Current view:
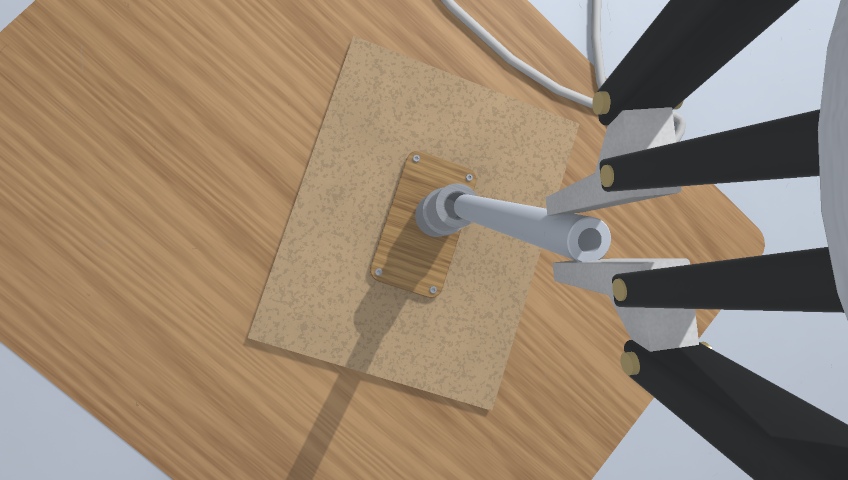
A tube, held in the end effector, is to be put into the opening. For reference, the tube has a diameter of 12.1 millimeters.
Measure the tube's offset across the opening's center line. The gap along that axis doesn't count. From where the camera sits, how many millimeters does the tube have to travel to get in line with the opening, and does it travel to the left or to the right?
3.8 mm, to the left

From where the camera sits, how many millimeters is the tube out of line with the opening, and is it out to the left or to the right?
3.8 mm, to the right

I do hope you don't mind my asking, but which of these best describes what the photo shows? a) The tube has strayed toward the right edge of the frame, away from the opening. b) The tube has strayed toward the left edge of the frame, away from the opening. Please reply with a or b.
a

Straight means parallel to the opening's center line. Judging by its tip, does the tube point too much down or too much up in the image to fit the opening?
up
